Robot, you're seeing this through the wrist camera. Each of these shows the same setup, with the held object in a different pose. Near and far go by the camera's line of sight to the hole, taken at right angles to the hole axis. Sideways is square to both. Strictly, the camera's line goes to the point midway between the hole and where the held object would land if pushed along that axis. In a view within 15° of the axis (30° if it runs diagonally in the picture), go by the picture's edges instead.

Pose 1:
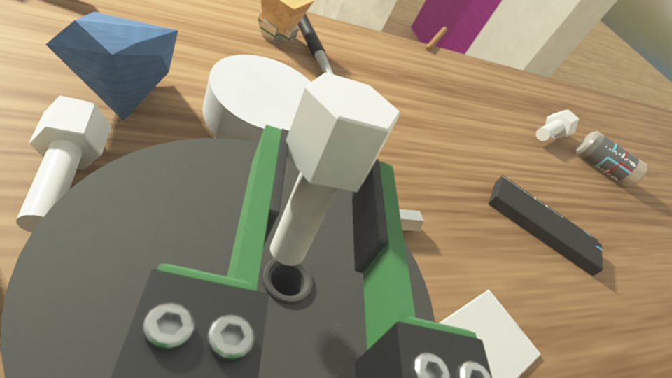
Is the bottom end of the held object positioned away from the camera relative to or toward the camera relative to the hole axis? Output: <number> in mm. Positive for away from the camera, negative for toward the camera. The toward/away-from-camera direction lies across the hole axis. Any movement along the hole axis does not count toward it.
-2
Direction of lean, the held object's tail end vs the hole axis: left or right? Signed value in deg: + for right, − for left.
-4.2
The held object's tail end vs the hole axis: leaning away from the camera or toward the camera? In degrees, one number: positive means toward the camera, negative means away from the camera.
-7.1
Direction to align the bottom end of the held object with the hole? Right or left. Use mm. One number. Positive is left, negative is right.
-4

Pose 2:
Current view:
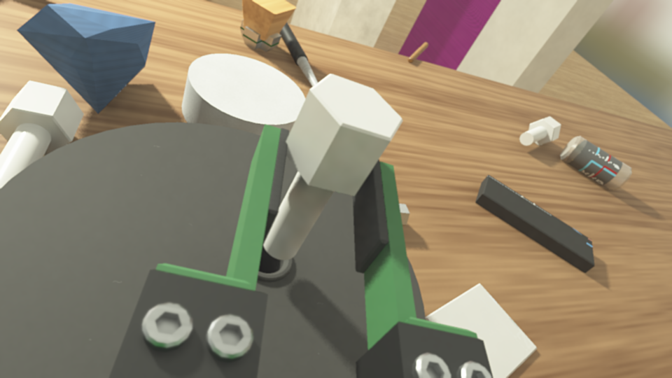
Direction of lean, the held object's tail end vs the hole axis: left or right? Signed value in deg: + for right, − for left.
+2.1
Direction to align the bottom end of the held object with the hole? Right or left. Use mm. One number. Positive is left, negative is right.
+2

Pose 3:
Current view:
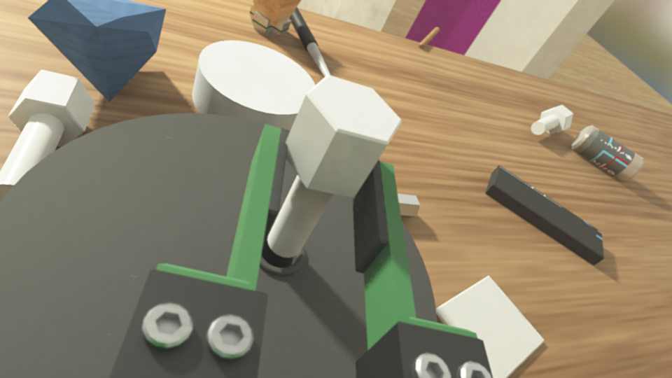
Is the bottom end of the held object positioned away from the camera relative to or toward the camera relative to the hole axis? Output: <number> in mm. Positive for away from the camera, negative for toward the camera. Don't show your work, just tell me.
0
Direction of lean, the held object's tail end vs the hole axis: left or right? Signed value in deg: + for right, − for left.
+0.2
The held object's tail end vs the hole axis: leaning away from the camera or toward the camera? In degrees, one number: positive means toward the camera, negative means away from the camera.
+0.5
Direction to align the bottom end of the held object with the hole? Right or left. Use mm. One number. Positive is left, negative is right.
0

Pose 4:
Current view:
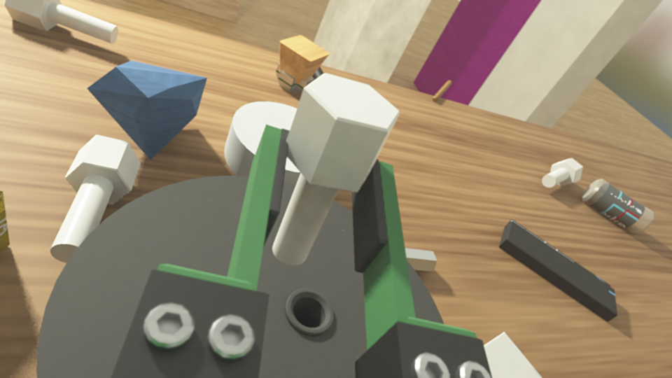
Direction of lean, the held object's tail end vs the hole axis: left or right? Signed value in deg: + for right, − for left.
-3.0
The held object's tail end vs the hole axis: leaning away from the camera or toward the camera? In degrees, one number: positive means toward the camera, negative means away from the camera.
-0.5
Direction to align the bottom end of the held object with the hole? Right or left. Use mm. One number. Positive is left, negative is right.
-14

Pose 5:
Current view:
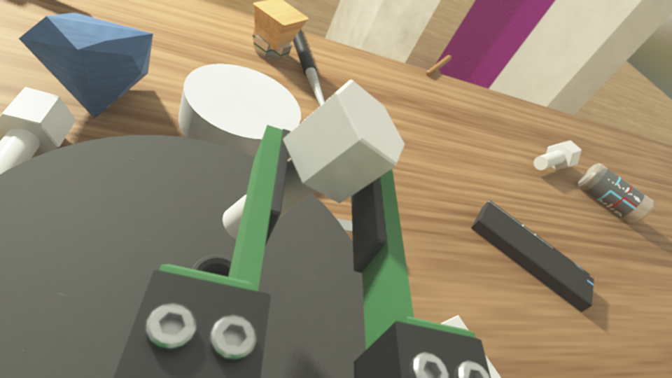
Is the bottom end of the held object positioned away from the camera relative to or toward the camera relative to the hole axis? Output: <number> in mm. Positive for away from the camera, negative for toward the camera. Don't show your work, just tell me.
+5
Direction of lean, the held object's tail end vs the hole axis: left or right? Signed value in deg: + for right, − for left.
+22.2
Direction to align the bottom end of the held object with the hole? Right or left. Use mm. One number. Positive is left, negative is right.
0

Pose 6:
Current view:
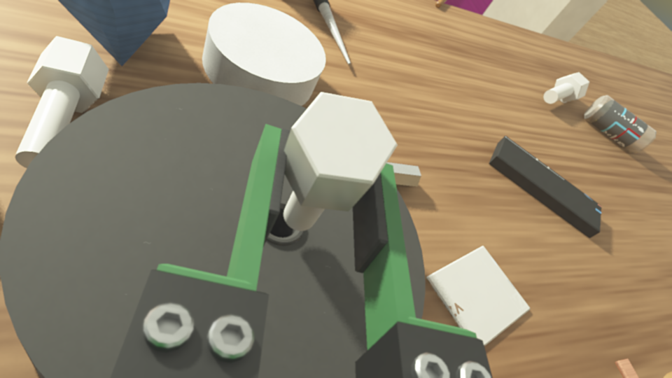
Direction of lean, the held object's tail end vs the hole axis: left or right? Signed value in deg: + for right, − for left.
-0.8
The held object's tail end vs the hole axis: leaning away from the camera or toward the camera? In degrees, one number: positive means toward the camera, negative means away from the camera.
+15.9
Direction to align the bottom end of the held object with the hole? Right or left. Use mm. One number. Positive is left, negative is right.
+4

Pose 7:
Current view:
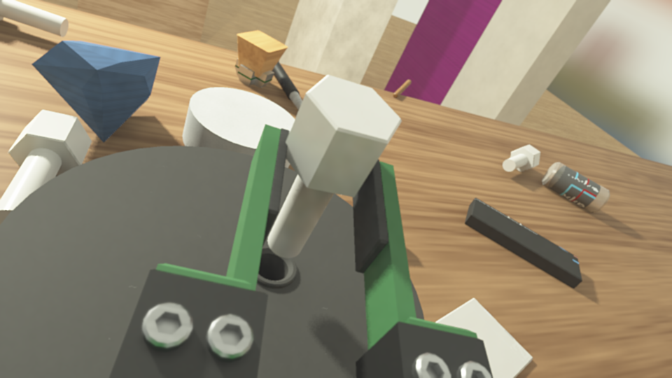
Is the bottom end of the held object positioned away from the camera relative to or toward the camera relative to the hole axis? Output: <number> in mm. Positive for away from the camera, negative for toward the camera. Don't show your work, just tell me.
-2
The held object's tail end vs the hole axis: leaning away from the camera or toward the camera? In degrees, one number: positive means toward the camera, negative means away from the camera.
+8.5
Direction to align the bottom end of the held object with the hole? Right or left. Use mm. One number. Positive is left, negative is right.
+1

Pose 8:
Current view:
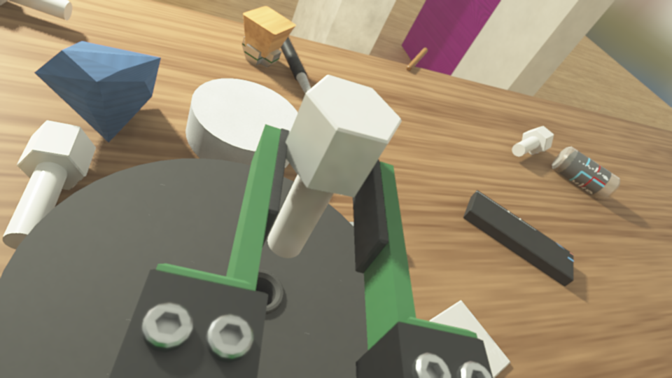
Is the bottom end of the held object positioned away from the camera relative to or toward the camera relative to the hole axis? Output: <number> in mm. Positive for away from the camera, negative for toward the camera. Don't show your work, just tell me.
0
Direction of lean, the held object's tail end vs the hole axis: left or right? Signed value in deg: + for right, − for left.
0.0
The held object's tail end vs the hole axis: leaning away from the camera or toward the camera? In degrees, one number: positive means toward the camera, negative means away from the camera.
0.0
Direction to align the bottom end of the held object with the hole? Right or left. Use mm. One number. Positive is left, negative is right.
0
